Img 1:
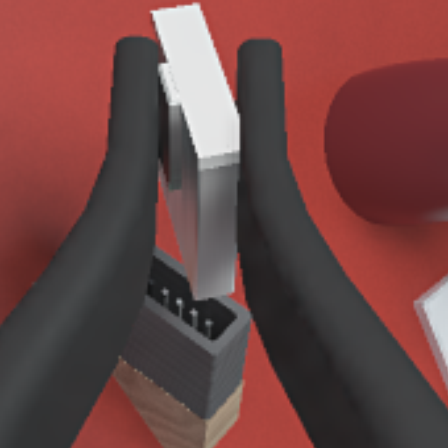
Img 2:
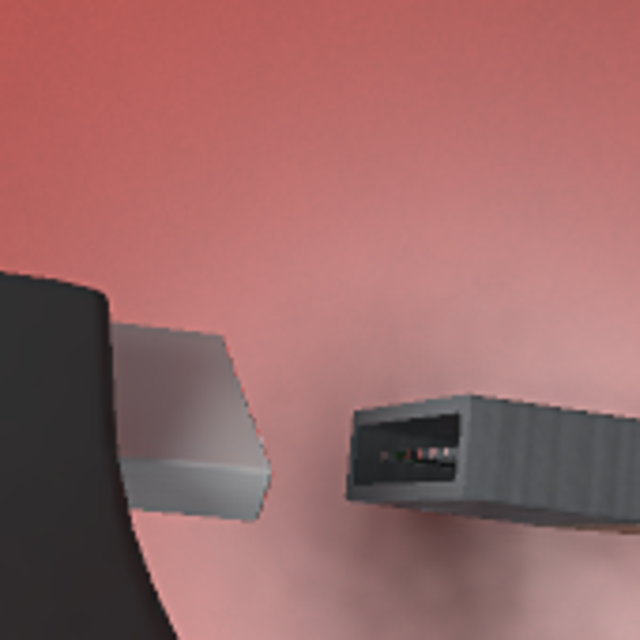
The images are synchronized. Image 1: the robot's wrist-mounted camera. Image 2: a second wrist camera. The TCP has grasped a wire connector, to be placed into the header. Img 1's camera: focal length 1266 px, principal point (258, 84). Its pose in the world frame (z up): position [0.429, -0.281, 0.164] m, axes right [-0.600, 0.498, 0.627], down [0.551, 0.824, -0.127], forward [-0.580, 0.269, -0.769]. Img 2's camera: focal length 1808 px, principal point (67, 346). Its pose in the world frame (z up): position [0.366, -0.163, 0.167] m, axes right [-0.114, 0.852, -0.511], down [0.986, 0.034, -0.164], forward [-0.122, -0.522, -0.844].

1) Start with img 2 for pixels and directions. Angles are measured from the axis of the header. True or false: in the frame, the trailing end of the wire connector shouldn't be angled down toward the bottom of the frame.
True
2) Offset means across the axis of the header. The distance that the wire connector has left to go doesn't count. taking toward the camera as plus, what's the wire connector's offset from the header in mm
+3.8 mm
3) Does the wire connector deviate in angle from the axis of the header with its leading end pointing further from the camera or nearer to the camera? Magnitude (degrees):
nearer, 1 deg
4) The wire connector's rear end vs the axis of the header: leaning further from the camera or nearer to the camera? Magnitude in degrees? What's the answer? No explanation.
further, 1 deg
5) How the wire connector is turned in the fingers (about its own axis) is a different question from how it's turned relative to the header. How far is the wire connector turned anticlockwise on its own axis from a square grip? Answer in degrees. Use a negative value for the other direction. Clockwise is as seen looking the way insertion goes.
15
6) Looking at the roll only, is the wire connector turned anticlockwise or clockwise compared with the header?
clockwise
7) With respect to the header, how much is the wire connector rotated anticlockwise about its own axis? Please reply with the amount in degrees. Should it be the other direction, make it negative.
-37
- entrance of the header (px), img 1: (165, 285)
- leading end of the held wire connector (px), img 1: (194, 230)
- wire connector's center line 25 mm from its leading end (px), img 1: (198, 97)
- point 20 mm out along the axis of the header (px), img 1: (171, 195)
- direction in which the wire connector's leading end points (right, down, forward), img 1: [-0.05, 0.67, 0.74]
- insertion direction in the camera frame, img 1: [-0.09, 0.67, 0.73]
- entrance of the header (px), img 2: (403, 451)
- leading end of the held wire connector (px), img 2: (240, 423)
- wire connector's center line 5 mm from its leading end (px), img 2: (180, 417)
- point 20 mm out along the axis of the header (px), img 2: (180, 420)
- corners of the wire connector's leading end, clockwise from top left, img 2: (223, 332), (275, 472), (258, 524), (209, 381)
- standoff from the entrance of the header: 16.2 mm
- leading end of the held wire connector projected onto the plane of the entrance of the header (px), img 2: (423, 449)
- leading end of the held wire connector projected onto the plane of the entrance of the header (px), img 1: (187, 301)
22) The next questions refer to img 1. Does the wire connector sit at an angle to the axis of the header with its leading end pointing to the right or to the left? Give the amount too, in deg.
right, 2 deg
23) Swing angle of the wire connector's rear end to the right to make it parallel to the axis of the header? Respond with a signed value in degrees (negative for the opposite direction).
2
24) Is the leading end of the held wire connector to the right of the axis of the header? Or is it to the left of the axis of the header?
right
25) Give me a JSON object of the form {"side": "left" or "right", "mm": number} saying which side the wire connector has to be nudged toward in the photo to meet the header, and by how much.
{"side": "left", "mm": 3.2}
